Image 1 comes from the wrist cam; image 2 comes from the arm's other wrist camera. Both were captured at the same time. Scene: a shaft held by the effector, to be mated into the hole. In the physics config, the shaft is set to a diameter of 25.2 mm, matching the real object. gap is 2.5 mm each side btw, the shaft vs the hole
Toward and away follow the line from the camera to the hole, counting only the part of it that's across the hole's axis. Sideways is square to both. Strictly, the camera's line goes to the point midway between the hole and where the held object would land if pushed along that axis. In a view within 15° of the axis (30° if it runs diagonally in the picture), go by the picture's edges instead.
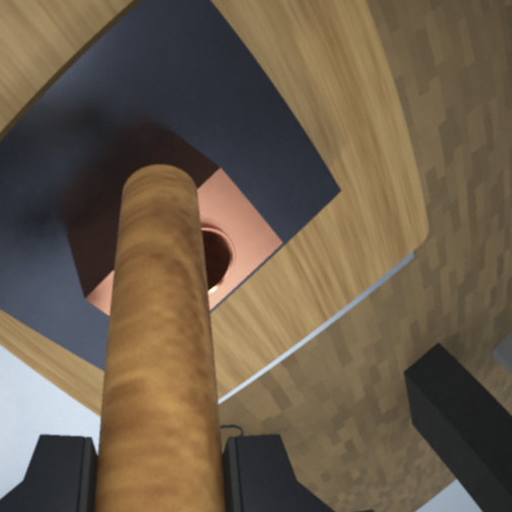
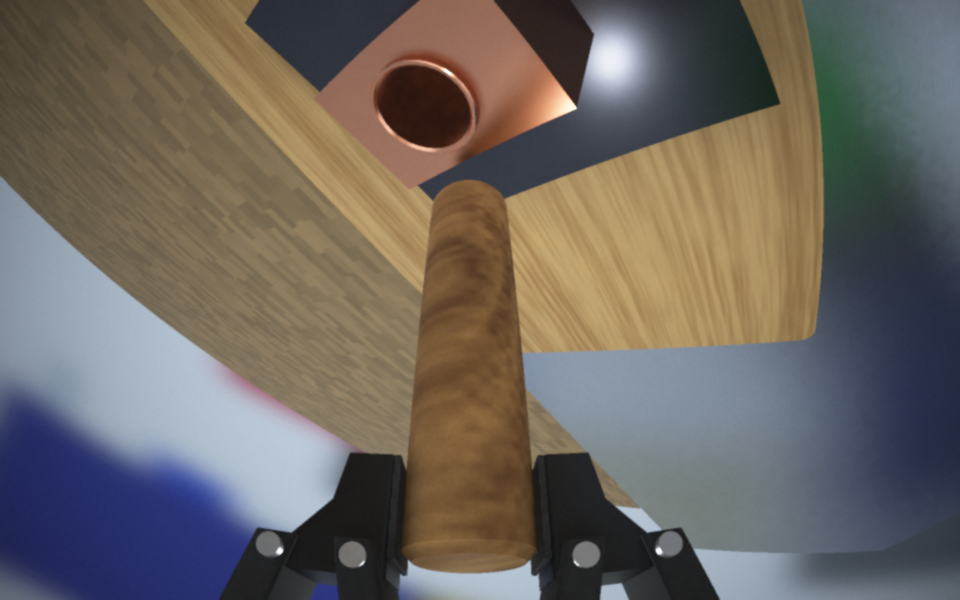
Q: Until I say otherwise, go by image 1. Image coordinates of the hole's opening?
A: (196, 266)
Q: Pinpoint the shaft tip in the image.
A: (160, 193)
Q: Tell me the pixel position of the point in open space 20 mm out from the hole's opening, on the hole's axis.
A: (216, 294)
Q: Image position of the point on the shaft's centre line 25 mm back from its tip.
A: (160, 241)
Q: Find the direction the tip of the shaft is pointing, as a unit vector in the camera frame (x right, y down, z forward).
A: [0.00, -0.72, 0.70]
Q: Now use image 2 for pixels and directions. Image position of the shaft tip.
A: (469, 208)
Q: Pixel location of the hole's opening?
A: (421, 110)
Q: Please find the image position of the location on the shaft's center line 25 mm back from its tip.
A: (469, 256)
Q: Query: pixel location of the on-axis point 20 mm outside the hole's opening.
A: (393, 150)
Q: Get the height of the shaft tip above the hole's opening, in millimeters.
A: 4.0 mm
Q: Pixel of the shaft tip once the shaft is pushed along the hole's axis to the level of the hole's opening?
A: (472, 200)
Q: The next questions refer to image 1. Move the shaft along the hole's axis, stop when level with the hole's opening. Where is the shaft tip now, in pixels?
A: (156, 189)
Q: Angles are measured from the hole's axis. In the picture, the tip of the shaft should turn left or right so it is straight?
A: left
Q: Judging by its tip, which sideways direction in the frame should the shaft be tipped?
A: Left
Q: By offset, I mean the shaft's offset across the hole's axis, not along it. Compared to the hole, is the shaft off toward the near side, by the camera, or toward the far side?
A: Toward the near side, 37.5 mm.
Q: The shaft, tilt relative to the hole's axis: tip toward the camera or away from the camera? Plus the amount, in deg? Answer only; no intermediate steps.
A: toward, 1 deg
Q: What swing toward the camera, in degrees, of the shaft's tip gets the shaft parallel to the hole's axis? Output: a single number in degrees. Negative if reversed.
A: -1
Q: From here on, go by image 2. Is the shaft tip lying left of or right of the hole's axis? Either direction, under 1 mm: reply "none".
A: right
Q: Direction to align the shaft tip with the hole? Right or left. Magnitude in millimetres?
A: left, 28.3 mm
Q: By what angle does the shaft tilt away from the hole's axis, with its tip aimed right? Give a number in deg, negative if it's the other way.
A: -11
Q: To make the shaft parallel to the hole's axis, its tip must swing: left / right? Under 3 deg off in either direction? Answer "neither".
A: right
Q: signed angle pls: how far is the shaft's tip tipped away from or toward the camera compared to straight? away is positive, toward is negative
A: +18°
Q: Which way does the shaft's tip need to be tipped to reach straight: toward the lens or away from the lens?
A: Toward the lens, by 18°.
